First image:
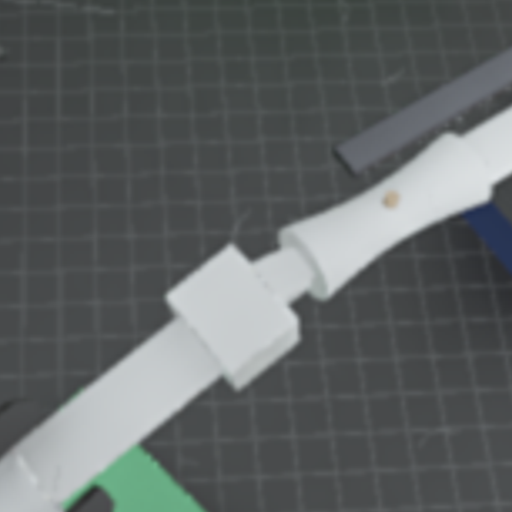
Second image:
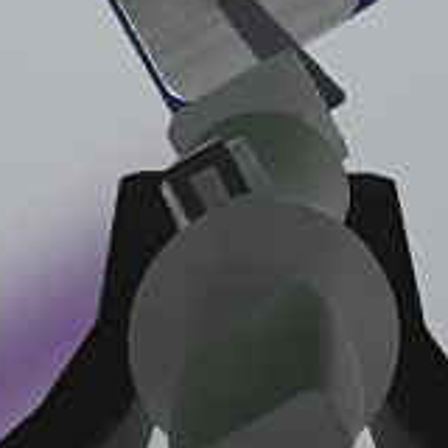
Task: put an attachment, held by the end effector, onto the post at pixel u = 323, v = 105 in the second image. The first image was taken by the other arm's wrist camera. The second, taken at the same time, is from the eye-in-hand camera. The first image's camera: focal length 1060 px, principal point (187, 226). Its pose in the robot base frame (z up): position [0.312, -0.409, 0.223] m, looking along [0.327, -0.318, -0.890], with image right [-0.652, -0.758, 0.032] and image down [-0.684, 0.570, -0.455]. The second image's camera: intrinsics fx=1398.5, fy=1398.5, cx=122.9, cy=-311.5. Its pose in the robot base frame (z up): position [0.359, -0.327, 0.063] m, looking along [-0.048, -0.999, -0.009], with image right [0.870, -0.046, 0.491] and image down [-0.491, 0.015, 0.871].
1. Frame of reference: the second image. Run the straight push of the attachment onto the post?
No. Swing the attachment's tail end 9 degrees right and 7 degrees down in the image, pivoting on its leading end. Shift the attachment 9.7 mm right and 2.3 mm down in the image. Then push it straight on.
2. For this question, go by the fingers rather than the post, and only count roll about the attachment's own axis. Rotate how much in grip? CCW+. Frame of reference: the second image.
-29°
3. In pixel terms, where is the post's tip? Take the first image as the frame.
(343, 162)
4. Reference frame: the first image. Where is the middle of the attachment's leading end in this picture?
(266, 292)
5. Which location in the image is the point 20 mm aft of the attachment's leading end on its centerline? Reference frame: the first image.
(139, 393)
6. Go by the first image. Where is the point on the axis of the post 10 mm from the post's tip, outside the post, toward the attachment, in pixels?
(278, 199)
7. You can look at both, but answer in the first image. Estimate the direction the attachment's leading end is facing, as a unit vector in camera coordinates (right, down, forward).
[0.78, -0.61, 0.14]
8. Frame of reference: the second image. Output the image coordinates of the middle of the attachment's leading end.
(256, 125)
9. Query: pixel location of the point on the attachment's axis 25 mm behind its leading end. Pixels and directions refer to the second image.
(257, 173)
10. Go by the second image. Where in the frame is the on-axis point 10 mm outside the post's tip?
(345, 131)
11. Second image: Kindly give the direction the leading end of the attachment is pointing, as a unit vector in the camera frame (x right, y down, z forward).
[0.09, 0.17, 0.98]
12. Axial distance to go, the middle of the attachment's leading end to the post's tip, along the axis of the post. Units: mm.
16.2 mm
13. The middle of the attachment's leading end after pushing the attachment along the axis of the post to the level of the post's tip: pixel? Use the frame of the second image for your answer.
(230, 84)
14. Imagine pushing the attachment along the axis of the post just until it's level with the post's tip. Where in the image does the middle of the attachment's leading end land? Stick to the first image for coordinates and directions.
(369, 230)
